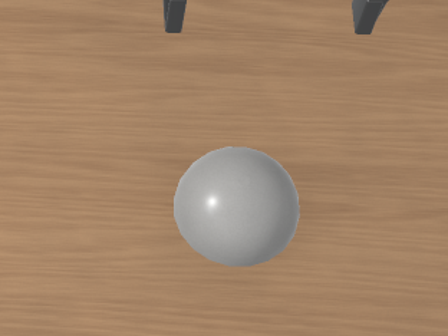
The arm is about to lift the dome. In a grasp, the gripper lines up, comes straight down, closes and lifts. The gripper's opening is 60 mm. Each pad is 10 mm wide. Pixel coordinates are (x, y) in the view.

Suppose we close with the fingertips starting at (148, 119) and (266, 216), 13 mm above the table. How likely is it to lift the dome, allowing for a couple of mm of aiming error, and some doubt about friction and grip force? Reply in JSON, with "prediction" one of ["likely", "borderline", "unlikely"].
{"prediction": "unlikely"}
